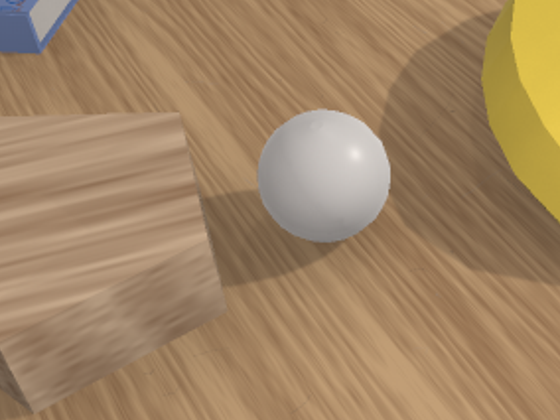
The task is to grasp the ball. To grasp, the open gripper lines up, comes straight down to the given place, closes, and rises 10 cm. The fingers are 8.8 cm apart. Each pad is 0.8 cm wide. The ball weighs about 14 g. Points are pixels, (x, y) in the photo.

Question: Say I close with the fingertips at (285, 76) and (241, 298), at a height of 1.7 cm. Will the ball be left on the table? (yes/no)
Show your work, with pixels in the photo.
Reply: Way in: clear.
The fingers overlap it by 1.3 cm from their tips.
They meet a corner or a slope.
That's too steep for friction to hold.
Answer: yes
